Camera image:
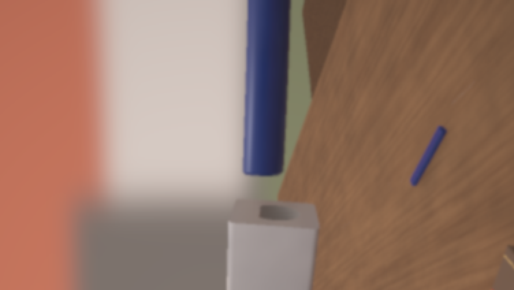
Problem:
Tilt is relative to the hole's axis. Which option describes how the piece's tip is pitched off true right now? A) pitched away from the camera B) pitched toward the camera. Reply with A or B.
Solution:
B
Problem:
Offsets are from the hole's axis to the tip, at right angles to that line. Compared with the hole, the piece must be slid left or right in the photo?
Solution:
Right
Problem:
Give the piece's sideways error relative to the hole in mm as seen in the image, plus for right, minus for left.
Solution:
-2.8 mm
